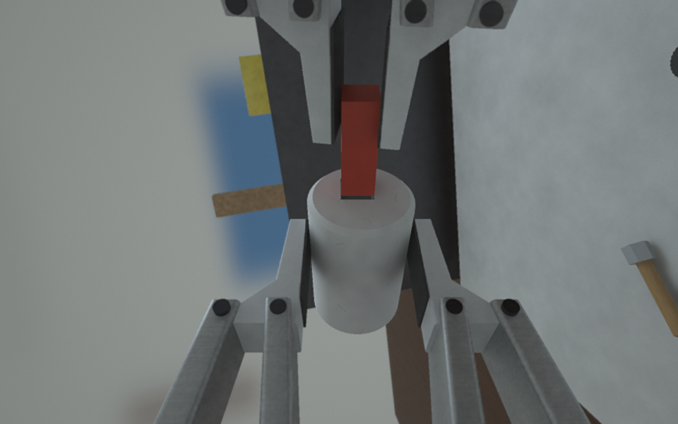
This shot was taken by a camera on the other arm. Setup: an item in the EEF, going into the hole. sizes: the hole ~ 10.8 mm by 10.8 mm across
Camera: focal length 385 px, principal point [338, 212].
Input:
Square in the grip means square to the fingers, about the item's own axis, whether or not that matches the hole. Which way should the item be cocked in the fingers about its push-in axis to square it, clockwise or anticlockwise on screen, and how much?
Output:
clockwise, 9°
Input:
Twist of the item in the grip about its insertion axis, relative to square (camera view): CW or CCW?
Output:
CCW
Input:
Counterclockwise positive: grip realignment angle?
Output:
-9°
